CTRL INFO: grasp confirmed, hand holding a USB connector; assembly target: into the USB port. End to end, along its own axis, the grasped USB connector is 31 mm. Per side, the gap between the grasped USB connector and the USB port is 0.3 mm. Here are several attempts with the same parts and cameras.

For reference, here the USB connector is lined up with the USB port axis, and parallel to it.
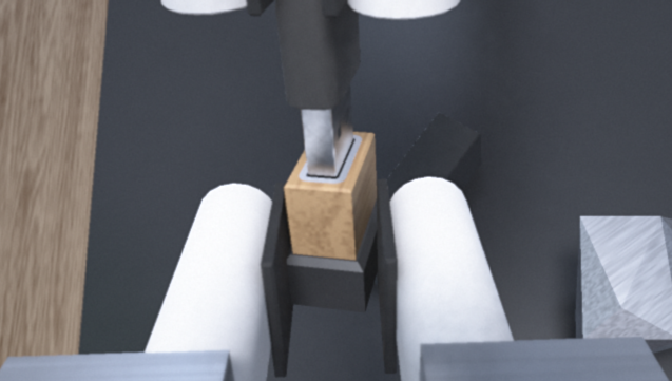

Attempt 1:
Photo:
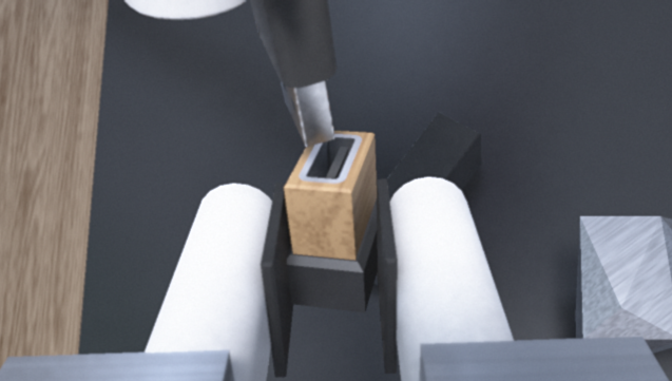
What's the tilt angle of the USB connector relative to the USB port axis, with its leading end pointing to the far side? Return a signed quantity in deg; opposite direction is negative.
12

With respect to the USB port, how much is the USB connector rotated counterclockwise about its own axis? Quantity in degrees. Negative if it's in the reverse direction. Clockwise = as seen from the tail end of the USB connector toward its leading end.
31

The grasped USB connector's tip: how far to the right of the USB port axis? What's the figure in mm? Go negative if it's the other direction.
-3
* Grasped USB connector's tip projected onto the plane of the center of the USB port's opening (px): (312, 156)
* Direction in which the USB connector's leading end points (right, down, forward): [0.10, 0.63, 0.77]

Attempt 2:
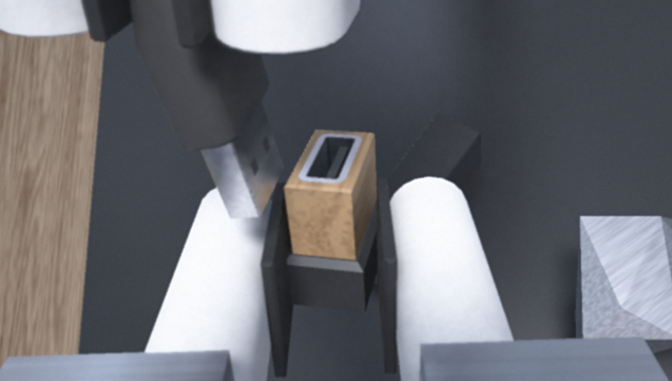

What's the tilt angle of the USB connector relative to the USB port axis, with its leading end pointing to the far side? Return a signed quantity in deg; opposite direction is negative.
-2

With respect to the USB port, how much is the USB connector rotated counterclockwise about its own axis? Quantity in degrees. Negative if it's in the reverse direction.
2

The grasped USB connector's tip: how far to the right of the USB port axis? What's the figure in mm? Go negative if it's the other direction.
-11
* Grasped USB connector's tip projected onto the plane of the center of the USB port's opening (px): (261, 210)
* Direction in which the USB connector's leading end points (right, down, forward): [0.23, 0.76, 0.61]

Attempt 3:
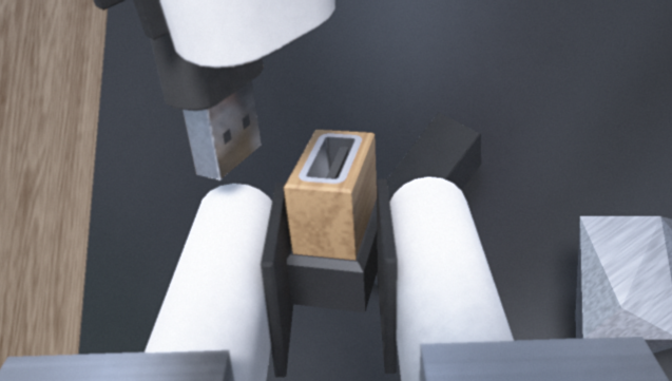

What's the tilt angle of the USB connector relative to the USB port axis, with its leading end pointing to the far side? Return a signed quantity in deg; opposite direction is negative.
-2

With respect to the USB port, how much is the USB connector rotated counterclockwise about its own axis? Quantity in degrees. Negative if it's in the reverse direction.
-12

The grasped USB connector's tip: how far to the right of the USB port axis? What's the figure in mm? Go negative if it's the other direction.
-16
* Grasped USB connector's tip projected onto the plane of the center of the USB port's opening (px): (230, 162)
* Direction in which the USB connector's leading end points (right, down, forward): [0.04, 0.80, 0.60]

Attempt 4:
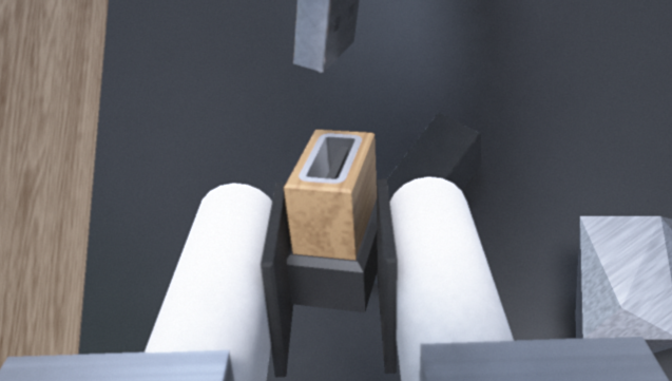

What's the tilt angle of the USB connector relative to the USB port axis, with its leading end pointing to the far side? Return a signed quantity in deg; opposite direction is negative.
3

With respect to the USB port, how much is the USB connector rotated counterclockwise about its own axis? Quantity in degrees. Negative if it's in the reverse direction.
-8

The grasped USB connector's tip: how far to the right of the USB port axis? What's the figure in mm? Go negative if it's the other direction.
0
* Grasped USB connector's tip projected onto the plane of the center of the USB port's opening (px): (333, 156)
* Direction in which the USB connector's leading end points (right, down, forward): [-0.12, 0.75, 0.66]
